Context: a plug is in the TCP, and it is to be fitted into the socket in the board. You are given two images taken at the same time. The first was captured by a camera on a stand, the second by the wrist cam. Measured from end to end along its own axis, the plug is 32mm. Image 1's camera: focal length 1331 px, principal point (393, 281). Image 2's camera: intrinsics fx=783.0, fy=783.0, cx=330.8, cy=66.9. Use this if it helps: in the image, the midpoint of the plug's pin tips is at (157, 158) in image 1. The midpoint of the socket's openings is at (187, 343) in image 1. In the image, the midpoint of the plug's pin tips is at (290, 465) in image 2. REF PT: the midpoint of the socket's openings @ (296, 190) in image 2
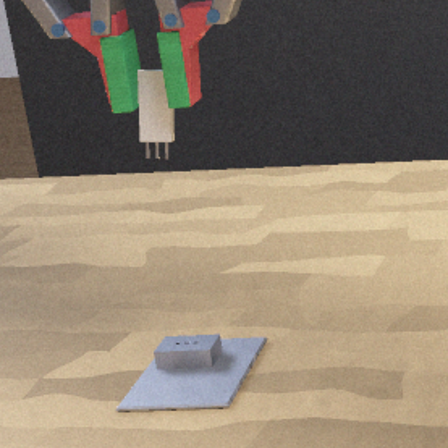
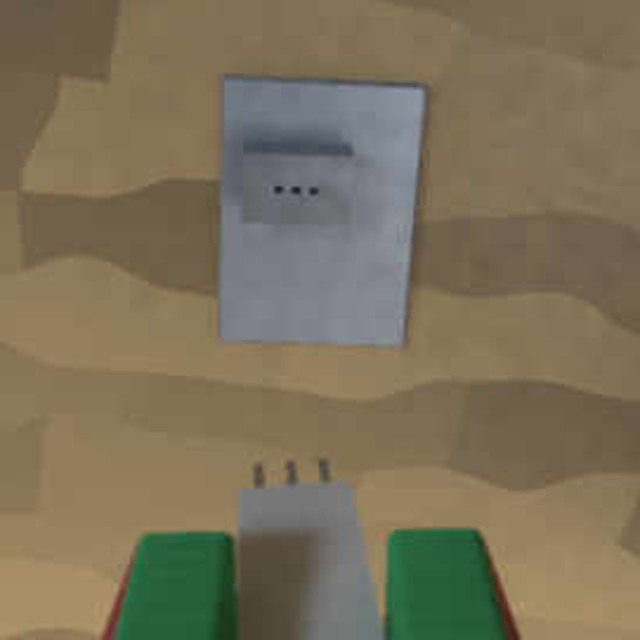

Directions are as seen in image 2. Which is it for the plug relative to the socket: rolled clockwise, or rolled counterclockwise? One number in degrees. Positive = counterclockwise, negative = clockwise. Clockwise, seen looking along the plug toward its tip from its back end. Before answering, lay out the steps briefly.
Across its tip, its midline runs from (253, 468) to (326, 462)
Matched to the socket, that would run from (253, 466) to (326, 464)
So it's rolled about 3° counterclockwise
Final answer: 3

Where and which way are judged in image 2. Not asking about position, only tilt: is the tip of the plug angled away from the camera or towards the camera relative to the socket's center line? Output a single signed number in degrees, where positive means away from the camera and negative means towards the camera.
8

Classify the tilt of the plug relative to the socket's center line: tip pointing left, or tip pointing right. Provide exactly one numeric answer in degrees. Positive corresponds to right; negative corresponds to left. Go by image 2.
-5
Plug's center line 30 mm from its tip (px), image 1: (155, 75)
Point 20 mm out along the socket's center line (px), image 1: (178, 294)
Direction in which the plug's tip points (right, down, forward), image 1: [0.00, 0.98, 0.21]
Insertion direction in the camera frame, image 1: [0.10, 0.94, 0.34]
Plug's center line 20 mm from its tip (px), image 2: (305, 611)
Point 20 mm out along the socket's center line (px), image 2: (294, 237)
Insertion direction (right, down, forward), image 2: [-0.02, -0.26, 0.96]
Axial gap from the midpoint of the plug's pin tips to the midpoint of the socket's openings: 72.8 mm
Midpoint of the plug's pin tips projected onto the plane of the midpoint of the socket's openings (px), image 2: (299, 191)
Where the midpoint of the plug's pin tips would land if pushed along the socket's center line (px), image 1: (188, 343)
